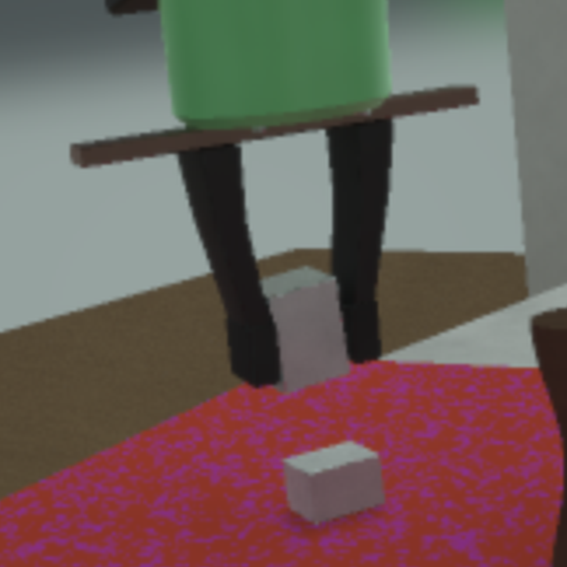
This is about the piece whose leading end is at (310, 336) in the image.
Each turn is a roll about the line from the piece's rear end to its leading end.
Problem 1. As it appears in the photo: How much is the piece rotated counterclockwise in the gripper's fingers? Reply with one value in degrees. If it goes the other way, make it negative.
4
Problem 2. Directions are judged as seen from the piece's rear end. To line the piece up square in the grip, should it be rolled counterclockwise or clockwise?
counterclockwise
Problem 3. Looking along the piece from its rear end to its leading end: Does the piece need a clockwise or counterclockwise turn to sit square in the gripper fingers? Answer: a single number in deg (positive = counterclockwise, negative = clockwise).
4
